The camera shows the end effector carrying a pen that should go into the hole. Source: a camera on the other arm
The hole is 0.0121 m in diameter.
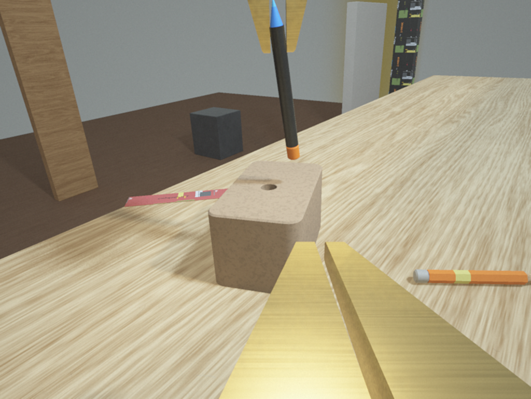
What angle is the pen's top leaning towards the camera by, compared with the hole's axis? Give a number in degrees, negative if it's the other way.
7
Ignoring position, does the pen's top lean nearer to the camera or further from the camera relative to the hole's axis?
Nearer
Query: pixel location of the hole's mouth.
(268, 186)
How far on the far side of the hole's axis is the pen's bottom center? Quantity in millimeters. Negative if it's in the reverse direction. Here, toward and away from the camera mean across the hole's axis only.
5.3
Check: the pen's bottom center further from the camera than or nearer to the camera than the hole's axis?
Further
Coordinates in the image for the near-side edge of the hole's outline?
(268, 190)
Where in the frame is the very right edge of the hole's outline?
(276, 186)
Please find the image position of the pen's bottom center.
(293, 157)
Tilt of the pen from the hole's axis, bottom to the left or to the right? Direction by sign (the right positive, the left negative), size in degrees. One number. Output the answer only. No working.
7
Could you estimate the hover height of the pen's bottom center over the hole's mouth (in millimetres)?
20.3 mm
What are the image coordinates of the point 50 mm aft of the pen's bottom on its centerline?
(284, 89)
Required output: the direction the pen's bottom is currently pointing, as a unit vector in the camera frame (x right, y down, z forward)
[0.16, 0.83, 0.53]
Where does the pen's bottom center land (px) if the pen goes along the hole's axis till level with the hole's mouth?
(294, 183)
